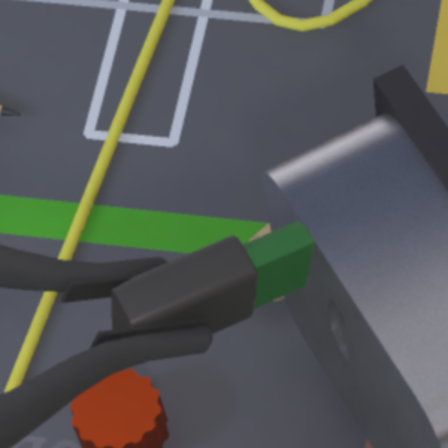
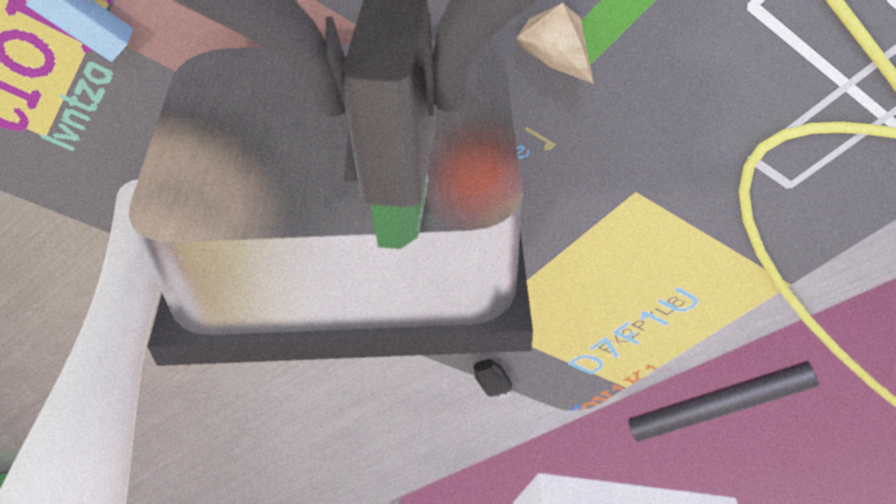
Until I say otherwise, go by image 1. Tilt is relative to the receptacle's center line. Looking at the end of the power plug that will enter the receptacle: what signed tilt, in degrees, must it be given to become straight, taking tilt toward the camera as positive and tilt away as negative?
5.2°
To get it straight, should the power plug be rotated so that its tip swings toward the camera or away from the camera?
Toward the camera
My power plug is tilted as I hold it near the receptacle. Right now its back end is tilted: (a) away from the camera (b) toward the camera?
b
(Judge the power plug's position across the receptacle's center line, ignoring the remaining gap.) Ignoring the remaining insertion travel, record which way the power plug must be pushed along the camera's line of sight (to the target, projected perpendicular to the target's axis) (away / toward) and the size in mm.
Away, 15.1 mm
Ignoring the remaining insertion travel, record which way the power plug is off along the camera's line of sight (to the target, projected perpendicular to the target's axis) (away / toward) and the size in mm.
Toward, 15.1 mm
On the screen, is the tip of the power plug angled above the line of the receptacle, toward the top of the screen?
No
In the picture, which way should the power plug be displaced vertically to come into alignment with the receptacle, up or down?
Down
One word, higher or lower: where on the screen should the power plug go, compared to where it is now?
lower
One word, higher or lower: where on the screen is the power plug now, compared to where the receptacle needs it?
higher
